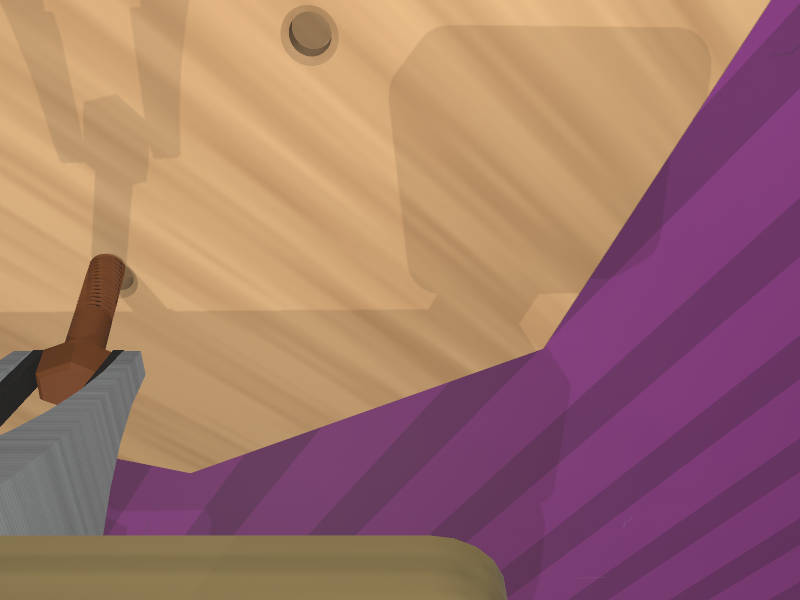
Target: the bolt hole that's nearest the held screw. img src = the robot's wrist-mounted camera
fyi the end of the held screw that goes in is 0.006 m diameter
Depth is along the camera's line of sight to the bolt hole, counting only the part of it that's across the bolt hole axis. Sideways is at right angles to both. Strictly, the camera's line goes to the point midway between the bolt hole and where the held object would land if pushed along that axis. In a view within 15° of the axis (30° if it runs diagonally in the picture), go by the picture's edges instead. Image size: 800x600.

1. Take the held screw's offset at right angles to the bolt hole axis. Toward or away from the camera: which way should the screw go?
Away from the camera
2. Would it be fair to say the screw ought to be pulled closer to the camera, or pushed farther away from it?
pushed
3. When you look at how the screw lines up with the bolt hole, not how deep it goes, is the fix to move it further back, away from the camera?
Yes
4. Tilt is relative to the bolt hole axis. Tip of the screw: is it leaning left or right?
Left.
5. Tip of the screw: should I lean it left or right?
Right.
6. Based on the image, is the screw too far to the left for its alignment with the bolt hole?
Yes
